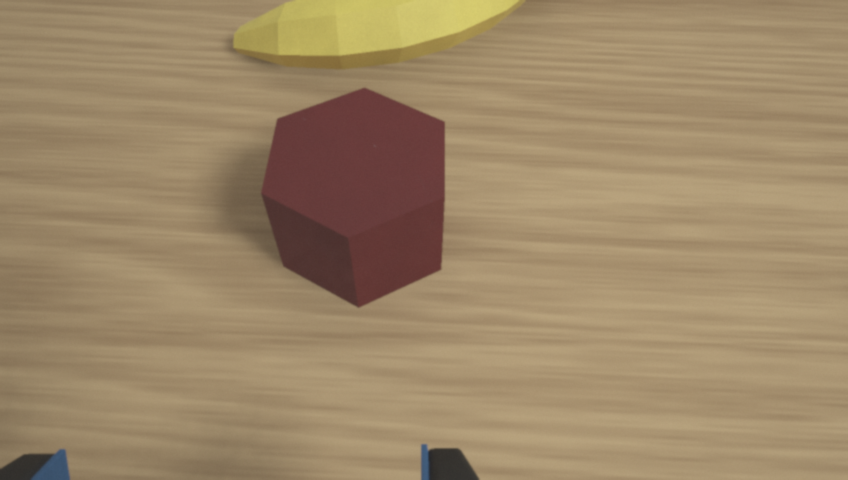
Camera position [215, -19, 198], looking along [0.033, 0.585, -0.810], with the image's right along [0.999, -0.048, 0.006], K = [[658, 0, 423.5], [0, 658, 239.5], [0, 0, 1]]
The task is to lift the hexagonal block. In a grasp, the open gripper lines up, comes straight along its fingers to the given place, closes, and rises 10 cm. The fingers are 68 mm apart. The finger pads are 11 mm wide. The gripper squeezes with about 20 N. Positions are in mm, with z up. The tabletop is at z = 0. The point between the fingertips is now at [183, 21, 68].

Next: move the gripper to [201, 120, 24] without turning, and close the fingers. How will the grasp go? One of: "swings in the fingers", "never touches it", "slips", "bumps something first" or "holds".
holds

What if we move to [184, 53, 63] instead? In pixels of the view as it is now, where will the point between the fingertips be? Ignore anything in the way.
[269, 334]

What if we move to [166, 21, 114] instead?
[55, 376]
